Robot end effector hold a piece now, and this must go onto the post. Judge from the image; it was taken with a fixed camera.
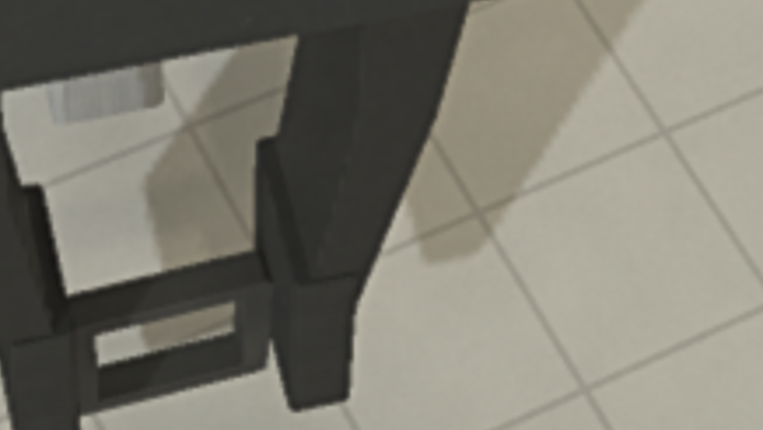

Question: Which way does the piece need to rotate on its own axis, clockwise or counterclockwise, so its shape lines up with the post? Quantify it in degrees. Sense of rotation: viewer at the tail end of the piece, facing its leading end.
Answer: 0 degrees

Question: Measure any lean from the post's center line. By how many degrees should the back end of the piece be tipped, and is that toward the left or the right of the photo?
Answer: 2°, toward the left.

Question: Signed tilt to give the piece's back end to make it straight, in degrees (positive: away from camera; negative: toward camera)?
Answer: -4°

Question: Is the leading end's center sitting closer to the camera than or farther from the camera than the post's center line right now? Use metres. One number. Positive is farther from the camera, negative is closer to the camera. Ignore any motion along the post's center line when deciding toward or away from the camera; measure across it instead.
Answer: 0.0031

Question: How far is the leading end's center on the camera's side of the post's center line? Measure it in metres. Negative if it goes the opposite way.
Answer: -0.0031

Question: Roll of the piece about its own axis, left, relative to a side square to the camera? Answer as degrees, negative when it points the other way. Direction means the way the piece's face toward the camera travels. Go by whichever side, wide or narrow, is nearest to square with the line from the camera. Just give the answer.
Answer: -7

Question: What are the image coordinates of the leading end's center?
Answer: [161, 316]

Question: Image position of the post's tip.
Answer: [109, 90]

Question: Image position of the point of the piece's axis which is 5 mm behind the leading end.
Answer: [170, 346]

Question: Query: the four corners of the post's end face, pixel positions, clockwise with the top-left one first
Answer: [61, 73], [154, 55], [156, 107], [64, 125]

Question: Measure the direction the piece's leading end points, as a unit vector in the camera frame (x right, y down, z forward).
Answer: [-0.29, -0.77, 0.57]

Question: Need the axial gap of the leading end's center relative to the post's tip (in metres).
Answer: 0.0390

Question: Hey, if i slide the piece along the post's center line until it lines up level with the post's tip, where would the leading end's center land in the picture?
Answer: [110, 101]
